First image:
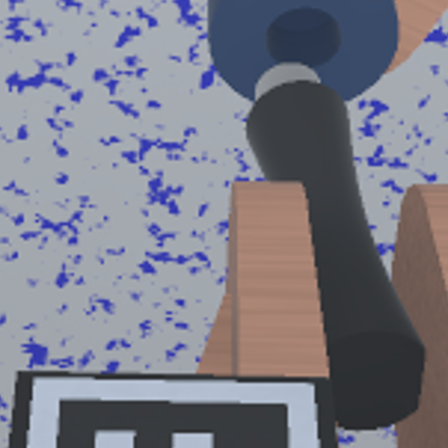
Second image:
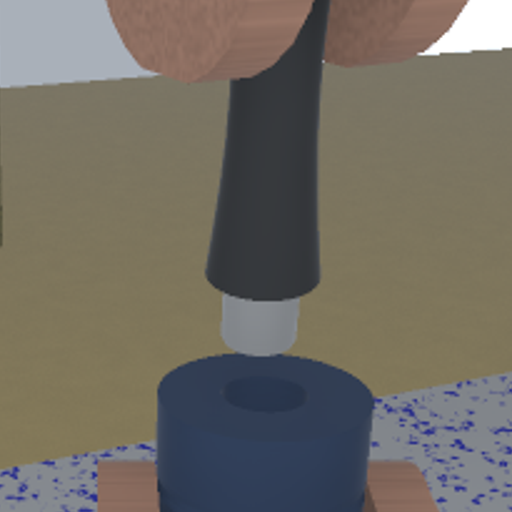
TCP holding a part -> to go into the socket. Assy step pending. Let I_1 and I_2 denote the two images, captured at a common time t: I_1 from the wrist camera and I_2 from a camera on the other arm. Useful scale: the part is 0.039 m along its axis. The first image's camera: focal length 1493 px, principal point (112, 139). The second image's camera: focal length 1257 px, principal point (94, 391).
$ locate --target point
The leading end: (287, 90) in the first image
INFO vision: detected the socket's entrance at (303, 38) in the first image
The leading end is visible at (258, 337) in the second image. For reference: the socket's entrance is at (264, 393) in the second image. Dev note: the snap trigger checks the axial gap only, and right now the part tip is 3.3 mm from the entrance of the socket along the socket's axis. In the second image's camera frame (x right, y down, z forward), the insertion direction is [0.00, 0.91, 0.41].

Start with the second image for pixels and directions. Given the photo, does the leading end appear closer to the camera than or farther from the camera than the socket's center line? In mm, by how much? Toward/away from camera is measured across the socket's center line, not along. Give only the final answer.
farther, 3.5 mm
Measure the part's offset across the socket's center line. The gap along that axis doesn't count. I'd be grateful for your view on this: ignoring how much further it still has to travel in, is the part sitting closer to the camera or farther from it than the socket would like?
farther
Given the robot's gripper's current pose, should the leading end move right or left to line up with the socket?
right
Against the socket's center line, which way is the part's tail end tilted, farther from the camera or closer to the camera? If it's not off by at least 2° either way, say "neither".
closer
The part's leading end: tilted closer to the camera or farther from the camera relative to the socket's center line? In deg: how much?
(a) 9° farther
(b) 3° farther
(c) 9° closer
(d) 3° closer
a
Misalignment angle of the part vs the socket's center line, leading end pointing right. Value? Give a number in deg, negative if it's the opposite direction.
-1
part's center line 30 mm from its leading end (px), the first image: (346, 302)
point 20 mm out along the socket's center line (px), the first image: (318, 189)
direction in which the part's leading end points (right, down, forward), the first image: [-0.04, -0.54, 0.84]
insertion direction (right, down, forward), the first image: [0.04, -0.65, 0.76]
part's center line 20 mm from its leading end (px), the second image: (274, 97)
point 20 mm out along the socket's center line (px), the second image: (280, 142)
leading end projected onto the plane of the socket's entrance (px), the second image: (256, 375)
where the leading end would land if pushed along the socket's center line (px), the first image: (285, 67)
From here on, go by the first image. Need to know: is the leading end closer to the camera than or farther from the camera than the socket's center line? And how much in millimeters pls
farther, 3.1 mm
